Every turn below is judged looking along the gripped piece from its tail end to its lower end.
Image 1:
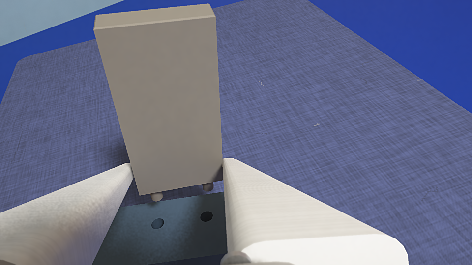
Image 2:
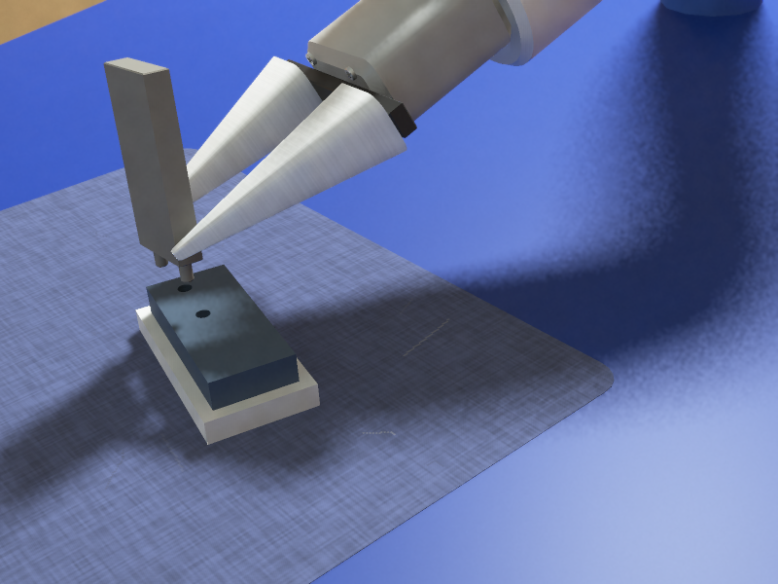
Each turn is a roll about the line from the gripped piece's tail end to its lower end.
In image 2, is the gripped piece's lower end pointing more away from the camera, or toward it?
Away

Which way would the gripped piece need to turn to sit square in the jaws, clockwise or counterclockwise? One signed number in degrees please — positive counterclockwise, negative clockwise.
-10
